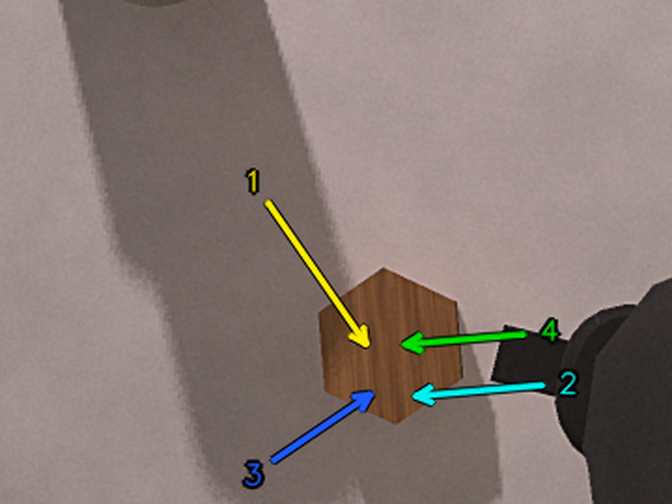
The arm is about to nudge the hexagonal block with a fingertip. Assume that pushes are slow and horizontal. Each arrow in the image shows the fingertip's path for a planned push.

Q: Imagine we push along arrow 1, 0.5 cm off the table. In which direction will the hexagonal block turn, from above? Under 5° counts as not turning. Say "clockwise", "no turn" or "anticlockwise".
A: anticlockwise
